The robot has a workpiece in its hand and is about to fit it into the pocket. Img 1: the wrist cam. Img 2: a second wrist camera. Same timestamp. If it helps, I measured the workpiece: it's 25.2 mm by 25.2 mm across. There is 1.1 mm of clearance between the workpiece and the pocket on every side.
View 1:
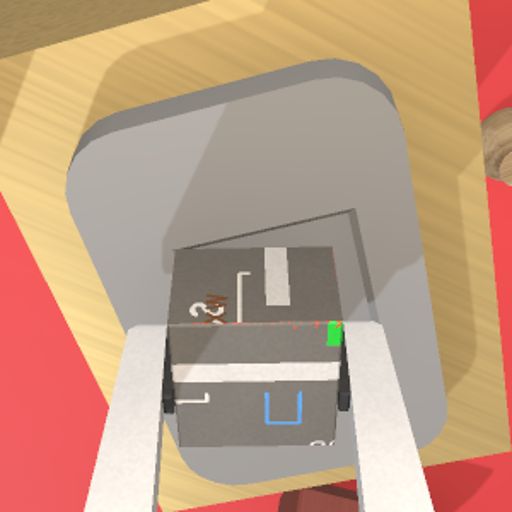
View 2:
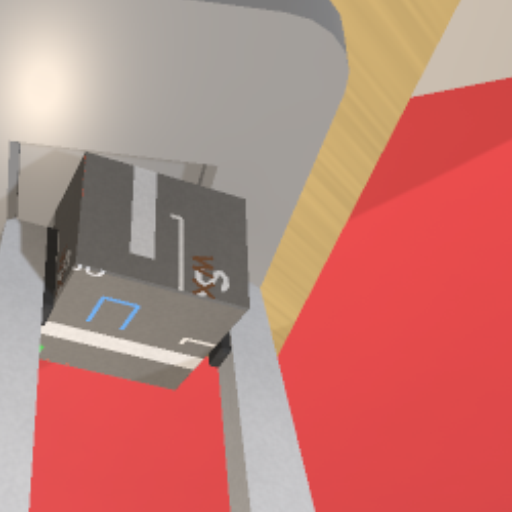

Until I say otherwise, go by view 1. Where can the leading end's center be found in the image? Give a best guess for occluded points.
[254, 309]
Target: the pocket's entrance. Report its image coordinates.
[284, 303]
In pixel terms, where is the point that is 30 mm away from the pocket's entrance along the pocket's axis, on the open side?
[291, 427]
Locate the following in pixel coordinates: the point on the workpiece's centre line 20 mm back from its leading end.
[256, 388]
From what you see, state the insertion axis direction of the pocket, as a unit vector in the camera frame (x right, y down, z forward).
[0.00, -0.65, 0.76]
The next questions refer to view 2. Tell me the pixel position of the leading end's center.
[135, 224]
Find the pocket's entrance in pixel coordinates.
[103, 219]
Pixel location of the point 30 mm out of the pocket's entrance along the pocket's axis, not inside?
[91, 388]
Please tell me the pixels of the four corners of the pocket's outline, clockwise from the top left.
[18, 148], [207, 170], [174, 279], [13, 262]
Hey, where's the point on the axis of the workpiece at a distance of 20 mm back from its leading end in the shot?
[130, 332]
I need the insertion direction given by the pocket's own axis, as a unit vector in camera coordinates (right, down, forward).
[0.04, -0.83, 0.56]
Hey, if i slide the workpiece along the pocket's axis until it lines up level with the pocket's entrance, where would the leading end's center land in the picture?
[135, 223]
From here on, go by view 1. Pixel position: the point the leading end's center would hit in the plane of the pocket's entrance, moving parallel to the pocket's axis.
[254, 309]
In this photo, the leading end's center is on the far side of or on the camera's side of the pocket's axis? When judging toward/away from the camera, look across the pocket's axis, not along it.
far side
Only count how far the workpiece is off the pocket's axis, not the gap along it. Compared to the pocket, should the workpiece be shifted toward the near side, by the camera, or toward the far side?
Toward the near side, 1.0 mm.
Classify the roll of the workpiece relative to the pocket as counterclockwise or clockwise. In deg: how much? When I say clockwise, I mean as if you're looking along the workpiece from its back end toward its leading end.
clockwise, 14 degrees
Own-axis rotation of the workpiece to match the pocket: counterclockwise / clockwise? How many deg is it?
counterclockwise, 14 degrees
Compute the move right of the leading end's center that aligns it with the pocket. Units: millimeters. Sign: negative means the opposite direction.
+5.0
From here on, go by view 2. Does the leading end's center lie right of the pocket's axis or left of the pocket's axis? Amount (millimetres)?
right, 5.1 mm
